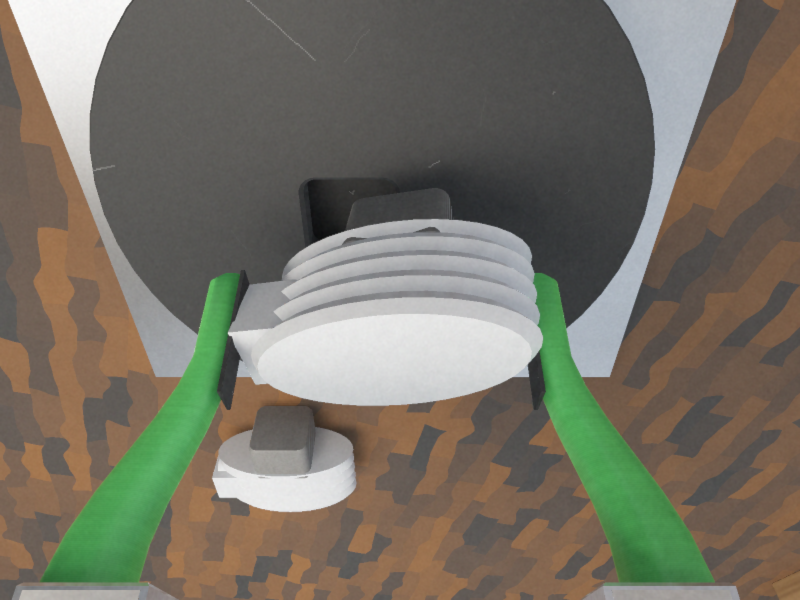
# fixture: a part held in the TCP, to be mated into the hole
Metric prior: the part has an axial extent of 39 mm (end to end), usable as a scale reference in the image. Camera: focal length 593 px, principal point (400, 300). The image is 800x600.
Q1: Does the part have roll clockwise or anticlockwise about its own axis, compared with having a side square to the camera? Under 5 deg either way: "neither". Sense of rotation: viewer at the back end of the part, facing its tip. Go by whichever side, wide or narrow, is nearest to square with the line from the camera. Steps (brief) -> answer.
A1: Across its tip, its midline runs from (363, 238) to (453, 227)
Square to the camera, that would run from (362, 226) to (452, 239)
So it's rolled about 18° anticlockwise
Final answer: anticlockwise
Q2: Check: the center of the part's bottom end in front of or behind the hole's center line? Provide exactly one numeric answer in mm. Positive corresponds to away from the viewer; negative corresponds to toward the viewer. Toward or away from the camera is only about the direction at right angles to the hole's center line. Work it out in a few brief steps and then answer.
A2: Tip at (407, 232), hole at (351, 221)
Gap along the axis ≈ 12.2 mm
Pushed straight in, it lands at (407, 203)
Its miss has a component of 21.2 px toward the viewer
Scale that way ≈ 3.66 px/mm
Offset = 21.2 / 3.66 = 5.8 mm
Final answer: -5.8
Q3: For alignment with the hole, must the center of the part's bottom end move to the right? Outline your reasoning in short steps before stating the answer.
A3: Tip at (407, 232), hole at (351, 221)
Gap along the axis ≈ 12.2 mm
Pushed straight in, it lands at (407, 203)
Its miss has a component of 55.1 px to the right
Scale that way ≈ 4.27 px/mm
Offset = 55.1 / 4.27 = 12.9 mm
Final answer: no
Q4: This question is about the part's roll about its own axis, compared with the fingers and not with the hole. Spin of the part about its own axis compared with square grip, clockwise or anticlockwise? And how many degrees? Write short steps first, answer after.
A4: Across its tip, its midline runs from (363, 238) to (453, 227)
Square in the fingers, that would run from (362, 230) to (453, 235)
So it's rolled about 12° anticlockwise
Final answer: anticlockwise, 12 deg
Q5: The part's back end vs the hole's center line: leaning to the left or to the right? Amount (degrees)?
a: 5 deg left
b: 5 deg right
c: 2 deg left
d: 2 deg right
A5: a
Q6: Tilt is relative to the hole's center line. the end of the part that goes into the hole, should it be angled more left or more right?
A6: left
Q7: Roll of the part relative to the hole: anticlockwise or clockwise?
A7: anticlockwise
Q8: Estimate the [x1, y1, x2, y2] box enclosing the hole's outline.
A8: [301, 181, 396, 257]
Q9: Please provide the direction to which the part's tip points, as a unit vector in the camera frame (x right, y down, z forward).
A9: [0.09, -0.64, 0.76]
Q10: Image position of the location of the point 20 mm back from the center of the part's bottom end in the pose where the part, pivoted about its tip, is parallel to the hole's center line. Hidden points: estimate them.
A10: (408, 291)
